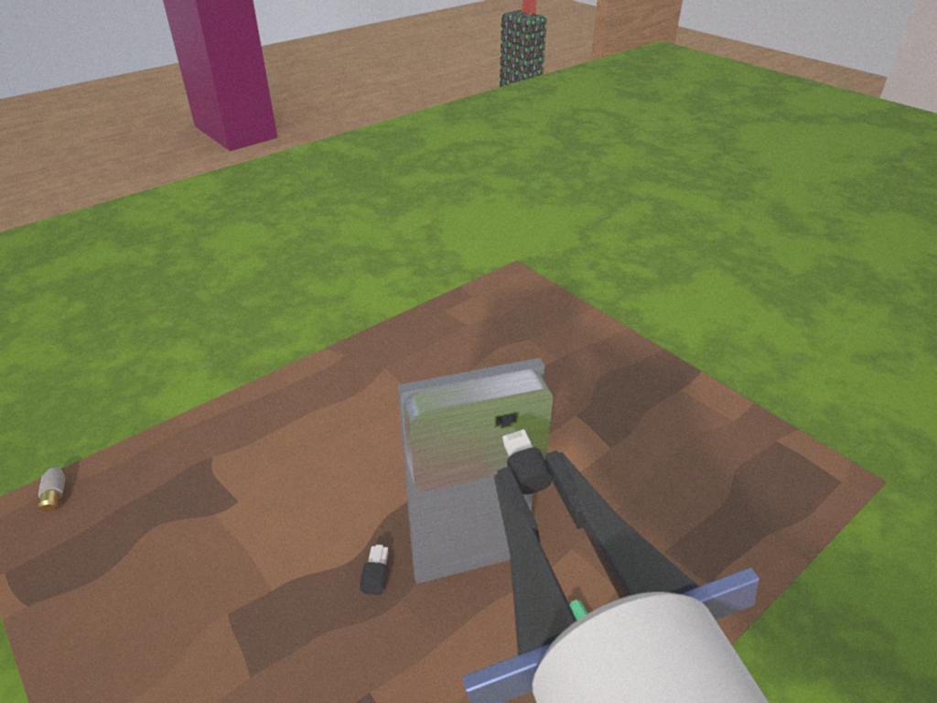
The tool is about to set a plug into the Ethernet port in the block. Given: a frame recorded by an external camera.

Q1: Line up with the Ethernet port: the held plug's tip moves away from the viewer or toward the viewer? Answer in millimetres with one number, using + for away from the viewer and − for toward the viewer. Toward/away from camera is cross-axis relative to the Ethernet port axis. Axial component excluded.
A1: 13
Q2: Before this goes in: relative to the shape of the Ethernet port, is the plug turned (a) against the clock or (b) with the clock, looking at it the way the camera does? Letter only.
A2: a
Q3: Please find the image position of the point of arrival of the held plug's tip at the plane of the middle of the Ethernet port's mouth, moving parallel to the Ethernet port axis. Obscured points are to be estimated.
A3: (499, 405)
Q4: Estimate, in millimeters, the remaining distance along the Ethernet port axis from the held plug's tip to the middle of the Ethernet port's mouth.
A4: 24 mm
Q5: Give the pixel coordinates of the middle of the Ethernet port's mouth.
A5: (506, 419)
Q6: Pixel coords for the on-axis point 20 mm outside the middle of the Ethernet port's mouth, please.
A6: (518, 444)
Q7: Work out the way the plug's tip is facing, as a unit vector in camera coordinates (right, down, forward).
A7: [-0.27, -0.61, 0.75]
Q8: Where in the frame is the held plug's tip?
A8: (513, 436)
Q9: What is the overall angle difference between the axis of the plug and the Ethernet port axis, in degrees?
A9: 1 deg
